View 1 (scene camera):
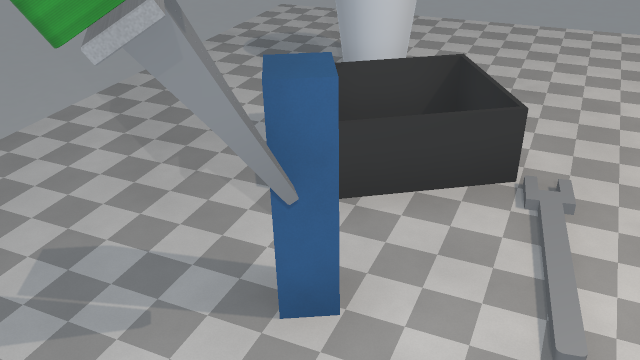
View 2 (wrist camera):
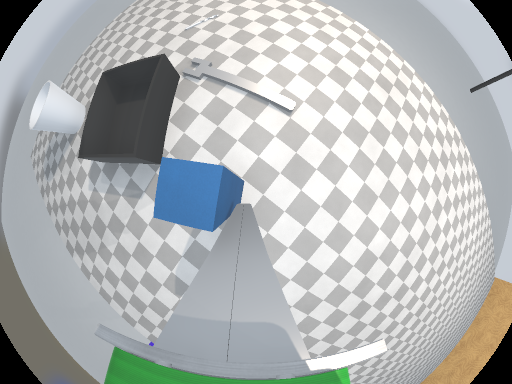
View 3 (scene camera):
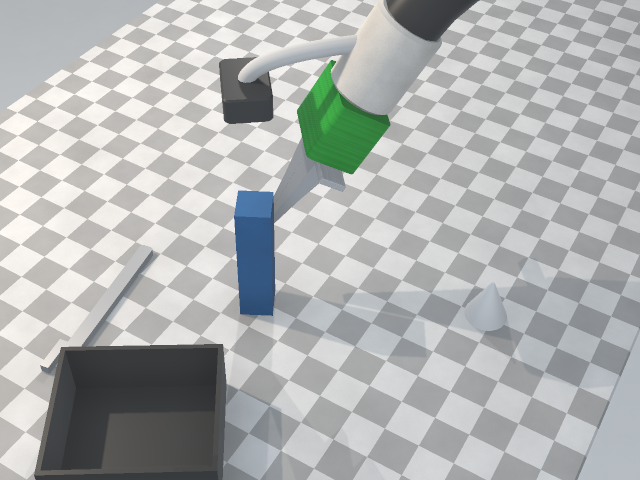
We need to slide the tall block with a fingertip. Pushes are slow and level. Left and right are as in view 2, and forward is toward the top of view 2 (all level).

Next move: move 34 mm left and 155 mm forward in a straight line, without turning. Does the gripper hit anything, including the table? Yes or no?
Yes
